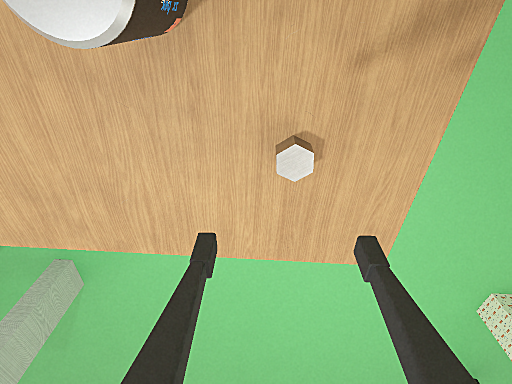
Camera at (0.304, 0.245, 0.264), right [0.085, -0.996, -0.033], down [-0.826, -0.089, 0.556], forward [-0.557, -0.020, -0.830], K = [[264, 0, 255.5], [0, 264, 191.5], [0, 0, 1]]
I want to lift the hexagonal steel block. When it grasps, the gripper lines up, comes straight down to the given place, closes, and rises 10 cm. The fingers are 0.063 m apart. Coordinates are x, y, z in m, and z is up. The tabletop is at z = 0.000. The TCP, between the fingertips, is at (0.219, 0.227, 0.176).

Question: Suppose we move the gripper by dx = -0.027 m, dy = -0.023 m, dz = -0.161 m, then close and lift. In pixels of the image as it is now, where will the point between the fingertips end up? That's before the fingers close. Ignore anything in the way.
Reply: (294, 150)

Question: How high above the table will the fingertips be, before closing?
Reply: 0.015 m

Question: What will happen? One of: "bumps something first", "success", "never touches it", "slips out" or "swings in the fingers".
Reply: success

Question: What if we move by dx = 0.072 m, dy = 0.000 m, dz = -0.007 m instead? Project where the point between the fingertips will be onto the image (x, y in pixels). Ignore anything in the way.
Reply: (316, 69)

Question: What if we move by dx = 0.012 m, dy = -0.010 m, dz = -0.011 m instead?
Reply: (308, 209)
